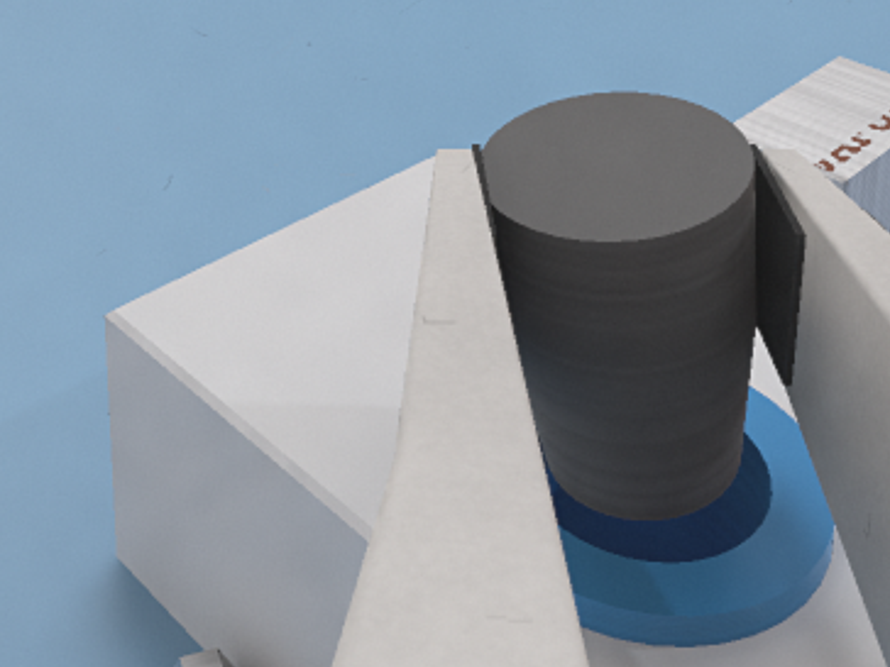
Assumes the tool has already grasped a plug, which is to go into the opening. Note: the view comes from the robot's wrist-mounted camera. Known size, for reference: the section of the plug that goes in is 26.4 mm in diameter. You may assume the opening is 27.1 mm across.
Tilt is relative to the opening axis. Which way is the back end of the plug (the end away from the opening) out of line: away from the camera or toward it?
Toward it
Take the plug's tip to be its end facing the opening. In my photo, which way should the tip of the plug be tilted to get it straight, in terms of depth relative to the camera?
Toward the camera
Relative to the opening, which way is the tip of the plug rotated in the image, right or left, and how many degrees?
Right, 8 degrees
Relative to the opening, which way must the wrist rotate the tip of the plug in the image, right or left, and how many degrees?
Left, 8 degrees
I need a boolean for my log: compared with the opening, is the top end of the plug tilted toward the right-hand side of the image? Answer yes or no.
no
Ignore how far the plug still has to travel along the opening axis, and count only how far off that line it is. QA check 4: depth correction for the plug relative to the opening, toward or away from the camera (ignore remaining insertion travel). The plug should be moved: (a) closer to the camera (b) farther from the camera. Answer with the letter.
a
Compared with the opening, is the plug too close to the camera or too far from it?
Too far
